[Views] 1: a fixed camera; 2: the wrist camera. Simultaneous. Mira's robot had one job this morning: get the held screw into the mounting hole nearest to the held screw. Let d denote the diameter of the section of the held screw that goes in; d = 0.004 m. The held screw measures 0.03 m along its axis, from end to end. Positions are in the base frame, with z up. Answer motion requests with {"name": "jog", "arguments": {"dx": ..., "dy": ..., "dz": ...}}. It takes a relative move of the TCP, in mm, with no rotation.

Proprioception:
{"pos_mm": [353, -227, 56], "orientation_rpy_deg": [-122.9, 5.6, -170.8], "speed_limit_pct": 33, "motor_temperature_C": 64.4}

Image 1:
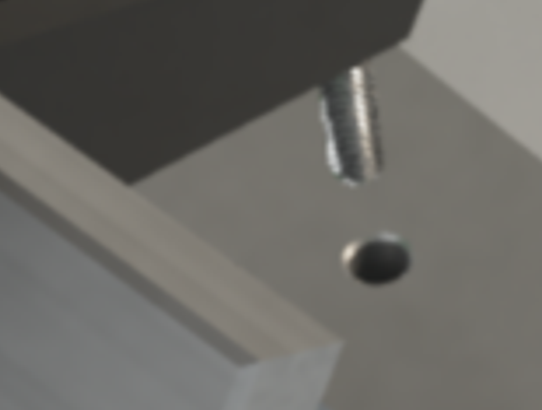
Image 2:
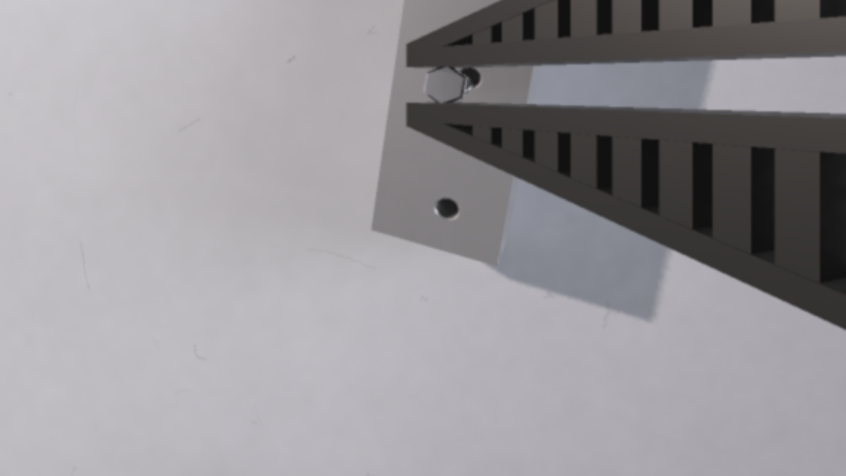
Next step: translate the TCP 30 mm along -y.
{"name": "jog", "arguments": {"dx": 0, "dy": -30, "dz": 0}}
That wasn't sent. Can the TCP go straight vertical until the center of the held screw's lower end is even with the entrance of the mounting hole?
{"name": "jog", "arguments": {"dx": 0, "dy": 0, "dz": -10}}
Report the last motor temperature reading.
64.4 C
